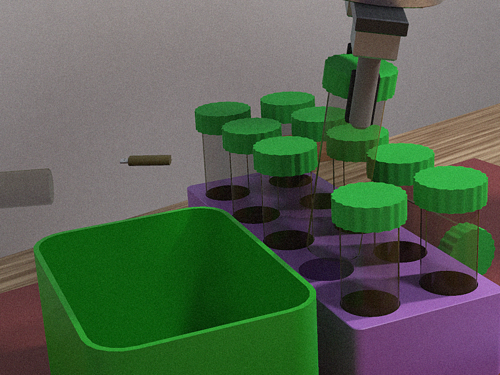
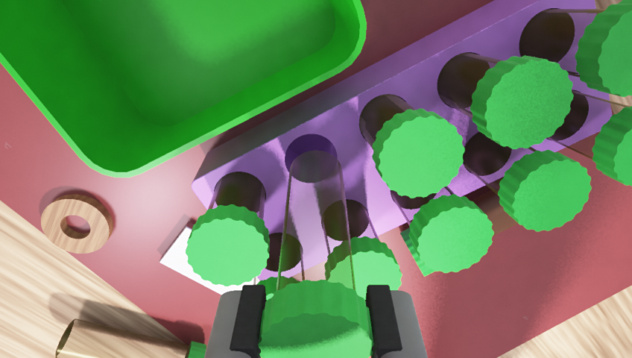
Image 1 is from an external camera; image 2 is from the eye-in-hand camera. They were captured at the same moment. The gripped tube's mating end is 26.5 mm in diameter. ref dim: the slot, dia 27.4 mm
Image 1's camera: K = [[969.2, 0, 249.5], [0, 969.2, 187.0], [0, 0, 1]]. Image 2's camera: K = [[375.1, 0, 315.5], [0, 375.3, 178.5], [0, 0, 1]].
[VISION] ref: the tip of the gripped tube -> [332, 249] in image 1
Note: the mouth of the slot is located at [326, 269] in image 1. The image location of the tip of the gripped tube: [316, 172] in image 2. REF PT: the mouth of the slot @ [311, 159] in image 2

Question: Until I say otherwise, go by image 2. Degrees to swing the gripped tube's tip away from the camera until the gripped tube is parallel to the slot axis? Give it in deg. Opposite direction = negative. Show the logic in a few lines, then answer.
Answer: Tip at [316, 172]
50 mm back along its center line: [316, 241]
If it were straight, that would be at [327, 224]
The difference has a component of 15.1 px further from the camera
At about 2.22 px/mm, that's 15.1 / 2.22 = 6.8 mm
Its tail end leans asin(6.8 / 50) = 8° that way, so its tip points nearer to the camera
Answer: 8

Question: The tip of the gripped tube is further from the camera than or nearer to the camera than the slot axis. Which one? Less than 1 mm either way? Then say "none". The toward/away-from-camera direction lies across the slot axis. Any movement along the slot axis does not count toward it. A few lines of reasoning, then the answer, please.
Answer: Image 2: tip at [316, 172], slot at [311, 159]
Image 1: tip at [332, 249], slot at [326, 269]
Let g be the gap along the axis, d the offset away from image 2's camera, and s the offset to the right in image 2
s ≈ 1.0 mm
In image 2 it looks 7.1 mm out along the axis: 0.37 g + 0.93 d - 0.01 s = 7.1
In image 1 it looks 9.5 mm out along the axis: 0.91 g + 0.09 d + 0.41 s = 9.5
Solving: g = 9.6 mm, d = 3.8 mm
Answer: Further

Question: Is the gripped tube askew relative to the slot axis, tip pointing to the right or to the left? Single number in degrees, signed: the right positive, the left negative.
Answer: 7
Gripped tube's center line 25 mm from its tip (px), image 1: [339, 204]
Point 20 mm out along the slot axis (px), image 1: [325, 231]
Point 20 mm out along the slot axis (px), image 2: [314, 174]
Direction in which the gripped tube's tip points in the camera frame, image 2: [0.00, -0.55, 0.84]
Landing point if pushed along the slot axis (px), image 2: [314, 165]
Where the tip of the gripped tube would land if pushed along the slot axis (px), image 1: [333, 267]
